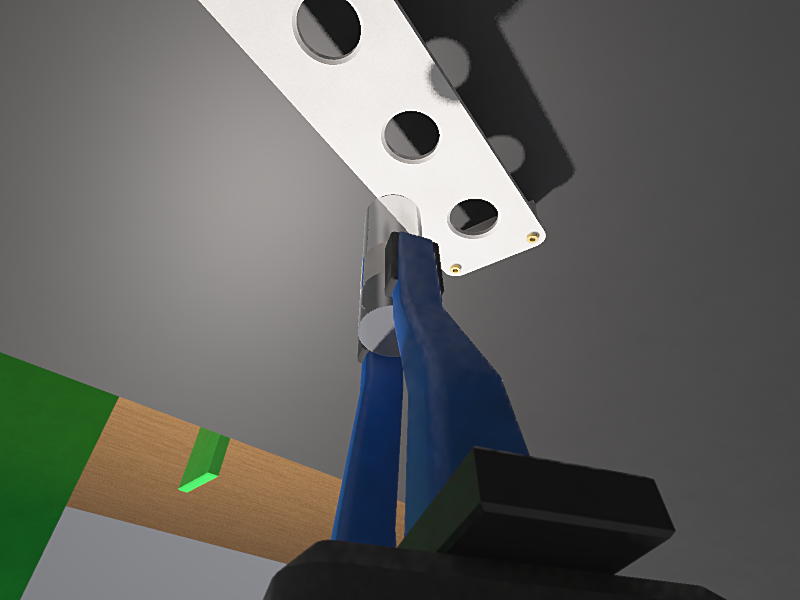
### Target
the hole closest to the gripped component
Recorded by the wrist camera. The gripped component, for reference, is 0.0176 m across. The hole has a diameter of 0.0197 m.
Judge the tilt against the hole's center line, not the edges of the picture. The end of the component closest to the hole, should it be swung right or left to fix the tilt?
It should be swung right.
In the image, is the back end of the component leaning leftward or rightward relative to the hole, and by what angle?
Rightward, 4.8°
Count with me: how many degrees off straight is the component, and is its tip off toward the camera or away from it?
9.6 degrees, away from the camera.
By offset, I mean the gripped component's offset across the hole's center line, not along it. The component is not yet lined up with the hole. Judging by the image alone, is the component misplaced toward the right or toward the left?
Toward the left
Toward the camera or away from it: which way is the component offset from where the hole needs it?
Away
